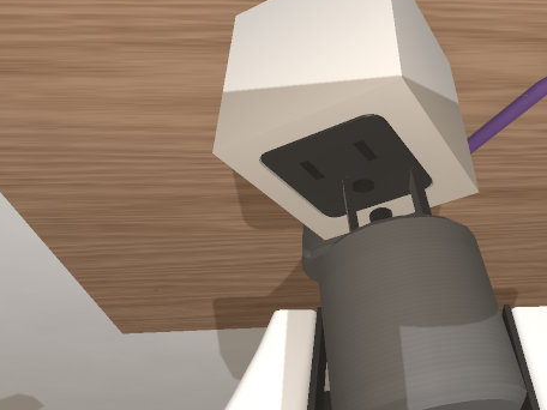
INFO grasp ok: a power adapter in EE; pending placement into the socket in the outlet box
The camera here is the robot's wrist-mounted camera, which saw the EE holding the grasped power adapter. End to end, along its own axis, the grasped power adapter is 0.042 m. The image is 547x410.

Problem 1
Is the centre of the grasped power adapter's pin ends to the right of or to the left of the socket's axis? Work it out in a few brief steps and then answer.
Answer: Tip at (380, 196), socket at (350, 173)
Gap along the axis ≈ 9.2 mm
Pushed straight in, it lands at (377, 158)
Its miss has a component of 27.4 px to the right
Scale that way ≈ 4.76 px/mm
Offset = 27.4 / 4.76 = 5.8 mm
=> Right
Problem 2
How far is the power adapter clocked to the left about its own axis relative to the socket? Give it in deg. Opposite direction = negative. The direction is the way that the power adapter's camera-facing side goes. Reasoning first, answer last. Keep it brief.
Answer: Across its tip, its midline runs from (344, 201) to (415, 190)
Matched to the socket, that would run from (348, 209) to (412, 182)
So it's rolled about 27° to the right
=> -27
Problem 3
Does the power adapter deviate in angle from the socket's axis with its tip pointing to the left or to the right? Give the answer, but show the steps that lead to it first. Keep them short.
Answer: Tip at (380, 196)
30 mm back along its center line: (413, 353)
If it were straight, that would be at (393, 357)
The difference has a component of 19.8 px to the right
At about 6.31 px/mm, that's 19.8 / 6.31 = 3.1 mm
Its tail end leans asin(3.1 / 30) = 6° that way, so its tip points to the left
=> Left
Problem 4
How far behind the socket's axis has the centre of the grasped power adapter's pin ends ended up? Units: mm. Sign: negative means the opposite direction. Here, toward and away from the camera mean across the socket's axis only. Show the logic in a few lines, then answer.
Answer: Tip at (380, 196), socket at (350, 173)
Gap along the axis ≈ 9.2 mm
Pushed straight in, it lands at (377, 158)
Its miss has a component of 13.0 px toward the viewer
Scale that way ≈ 2.78 px/mm
Offset = 13.0 / 2.78 = 4.7 mm
=> -4.7
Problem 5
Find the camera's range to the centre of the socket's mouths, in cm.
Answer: 11.3 cm
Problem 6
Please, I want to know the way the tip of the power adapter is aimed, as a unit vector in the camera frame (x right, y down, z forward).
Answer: [-0.17, -0.73, 0.66]
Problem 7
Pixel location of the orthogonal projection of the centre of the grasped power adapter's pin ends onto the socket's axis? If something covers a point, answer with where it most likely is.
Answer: (352, 210)
